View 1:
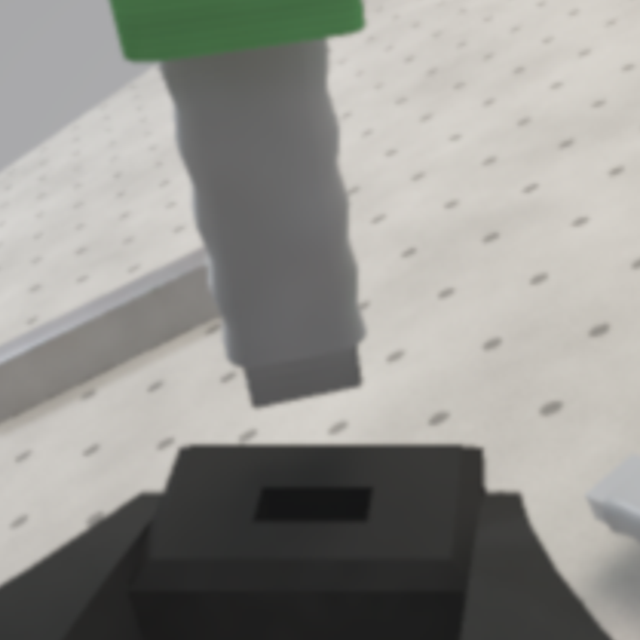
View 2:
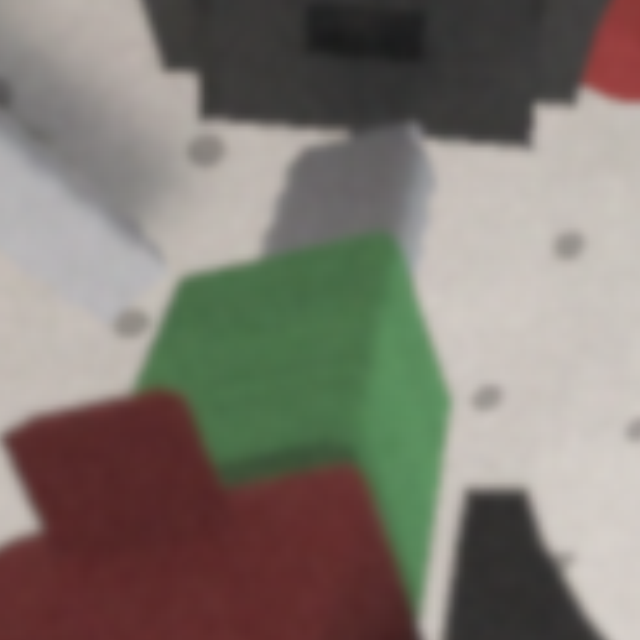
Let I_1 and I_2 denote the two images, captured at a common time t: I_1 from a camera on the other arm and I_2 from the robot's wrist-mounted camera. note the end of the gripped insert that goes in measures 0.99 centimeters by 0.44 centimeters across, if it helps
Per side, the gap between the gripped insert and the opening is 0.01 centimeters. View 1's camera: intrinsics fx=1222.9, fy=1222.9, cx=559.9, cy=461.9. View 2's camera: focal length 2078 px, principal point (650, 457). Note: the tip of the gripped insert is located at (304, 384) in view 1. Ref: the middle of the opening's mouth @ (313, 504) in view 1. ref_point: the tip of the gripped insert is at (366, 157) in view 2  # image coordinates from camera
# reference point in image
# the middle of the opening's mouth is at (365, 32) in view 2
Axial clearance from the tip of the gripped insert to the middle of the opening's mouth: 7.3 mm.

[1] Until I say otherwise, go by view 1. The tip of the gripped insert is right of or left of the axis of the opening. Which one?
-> Right
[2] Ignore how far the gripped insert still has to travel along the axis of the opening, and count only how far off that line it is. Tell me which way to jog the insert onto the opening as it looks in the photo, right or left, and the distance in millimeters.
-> Left, 1.0 millimeters
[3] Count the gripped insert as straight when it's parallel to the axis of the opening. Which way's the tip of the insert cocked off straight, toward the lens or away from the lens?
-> Away
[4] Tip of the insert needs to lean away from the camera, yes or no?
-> No
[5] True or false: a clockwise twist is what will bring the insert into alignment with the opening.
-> True
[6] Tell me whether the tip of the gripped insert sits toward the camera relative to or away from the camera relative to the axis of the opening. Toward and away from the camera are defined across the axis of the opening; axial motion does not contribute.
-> Away
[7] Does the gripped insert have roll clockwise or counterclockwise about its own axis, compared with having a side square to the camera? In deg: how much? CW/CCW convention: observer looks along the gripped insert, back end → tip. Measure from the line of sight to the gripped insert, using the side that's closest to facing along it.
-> Counterclockwise, 3.9°
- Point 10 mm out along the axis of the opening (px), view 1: (298, 417)
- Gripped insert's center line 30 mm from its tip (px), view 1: (245, 65)
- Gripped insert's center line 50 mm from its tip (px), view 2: (284, 464)
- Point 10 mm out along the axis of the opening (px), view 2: (351, 78)
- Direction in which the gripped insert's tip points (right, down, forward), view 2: [-0.01, -0.51, 0.86]
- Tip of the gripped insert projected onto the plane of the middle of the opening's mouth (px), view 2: (376, 122)
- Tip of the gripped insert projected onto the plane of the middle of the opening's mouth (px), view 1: (314, 446)
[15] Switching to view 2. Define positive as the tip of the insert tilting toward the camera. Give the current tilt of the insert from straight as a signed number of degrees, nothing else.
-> -1.6
